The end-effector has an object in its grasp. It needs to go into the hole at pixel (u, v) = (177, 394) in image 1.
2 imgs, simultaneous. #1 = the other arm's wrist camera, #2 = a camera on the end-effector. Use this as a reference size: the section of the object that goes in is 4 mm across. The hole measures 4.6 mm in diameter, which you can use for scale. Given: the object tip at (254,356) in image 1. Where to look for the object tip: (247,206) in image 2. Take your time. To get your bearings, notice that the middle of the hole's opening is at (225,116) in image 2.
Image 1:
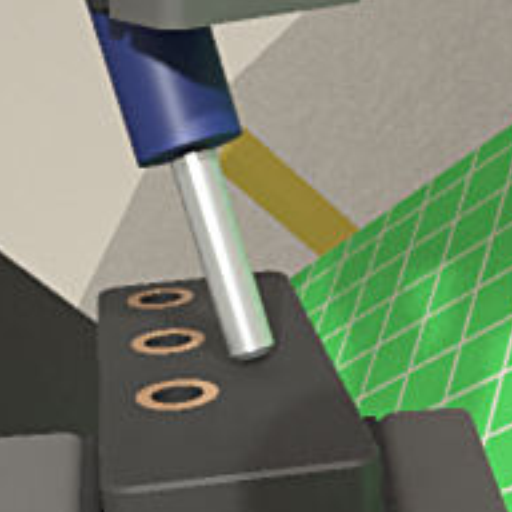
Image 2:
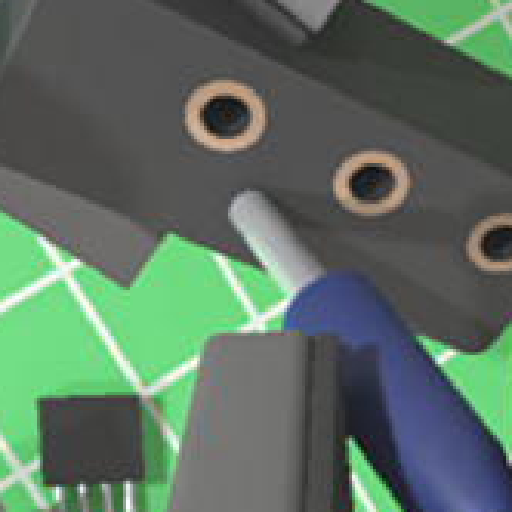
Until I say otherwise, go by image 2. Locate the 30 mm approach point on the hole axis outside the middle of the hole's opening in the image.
(240,338)

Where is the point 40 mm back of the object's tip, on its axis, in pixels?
(454,480)

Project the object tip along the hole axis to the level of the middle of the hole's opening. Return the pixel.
(247,202)

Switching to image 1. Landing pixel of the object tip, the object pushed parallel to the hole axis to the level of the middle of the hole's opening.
(254,363)

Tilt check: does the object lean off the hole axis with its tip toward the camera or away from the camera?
Toward

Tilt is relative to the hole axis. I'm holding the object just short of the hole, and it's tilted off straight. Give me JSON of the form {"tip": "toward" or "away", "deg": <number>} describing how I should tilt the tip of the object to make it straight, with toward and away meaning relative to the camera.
{"tip": "away", "deg": 17}

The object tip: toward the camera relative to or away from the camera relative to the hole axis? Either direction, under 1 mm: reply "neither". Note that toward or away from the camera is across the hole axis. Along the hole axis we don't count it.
Away

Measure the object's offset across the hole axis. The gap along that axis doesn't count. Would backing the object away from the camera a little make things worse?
Yes

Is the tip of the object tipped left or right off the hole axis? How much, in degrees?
Right, 12°
